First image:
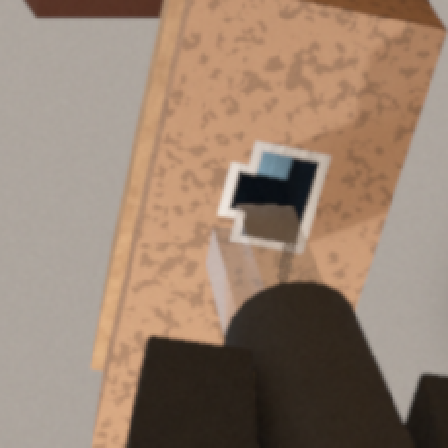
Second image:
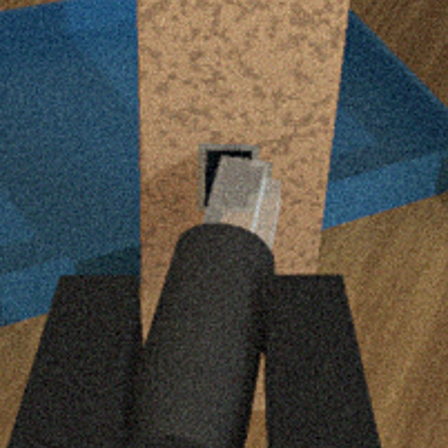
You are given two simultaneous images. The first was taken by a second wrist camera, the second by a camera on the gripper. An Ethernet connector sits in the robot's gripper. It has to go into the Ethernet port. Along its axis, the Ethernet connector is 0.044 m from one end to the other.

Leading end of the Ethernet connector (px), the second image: (244, 187)
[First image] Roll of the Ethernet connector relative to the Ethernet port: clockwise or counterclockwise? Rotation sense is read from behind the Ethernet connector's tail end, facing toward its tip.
Counterclockwise
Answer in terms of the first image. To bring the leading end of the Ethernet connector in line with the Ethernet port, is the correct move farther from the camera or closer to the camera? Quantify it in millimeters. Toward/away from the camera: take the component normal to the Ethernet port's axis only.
3 mm closer
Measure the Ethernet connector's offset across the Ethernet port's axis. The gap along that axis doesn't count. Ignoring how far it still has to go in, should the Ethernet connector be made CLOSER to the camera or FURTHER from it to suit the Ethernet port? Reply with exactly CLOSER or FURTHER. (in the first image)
CLOSER
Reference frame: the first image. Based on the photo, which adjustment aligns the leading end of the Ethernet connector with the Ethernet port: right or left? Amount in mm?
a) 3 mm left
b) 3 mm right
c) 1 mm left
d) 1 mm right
b
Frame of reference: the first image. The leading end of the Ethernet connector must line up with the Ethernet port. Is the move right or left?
Right
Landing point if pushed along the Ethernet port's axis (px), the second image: (244, 162)
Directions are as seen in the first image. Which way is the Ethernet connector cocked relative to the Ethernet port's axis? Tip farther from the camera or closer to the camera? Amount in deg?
4 deg closer
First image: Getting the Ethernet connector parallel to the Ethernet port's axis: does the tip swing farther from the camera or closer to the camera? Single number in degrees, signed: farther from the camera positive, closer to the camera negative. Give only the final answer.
4
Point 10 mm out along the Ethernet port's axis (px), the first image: (285, 249)
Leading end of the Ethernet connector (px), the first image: (255, 245)
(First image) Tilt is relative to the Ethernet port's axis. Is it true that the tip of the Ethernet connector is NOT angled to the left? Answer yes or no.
no
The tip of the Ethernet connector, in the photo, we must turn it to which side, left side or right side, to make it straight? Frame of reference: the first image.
right
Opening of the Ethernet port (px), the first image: (279, 198)
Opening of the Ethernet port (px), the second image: (227, 179)
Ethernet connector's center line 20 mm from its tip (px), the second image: (218, 292)
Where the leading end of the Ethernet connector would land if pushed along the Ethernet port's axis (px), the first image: (253, 218)
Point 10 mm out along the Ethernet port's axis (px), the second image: (227, 226)
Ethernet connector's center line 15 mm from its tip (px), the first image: (286, 340)
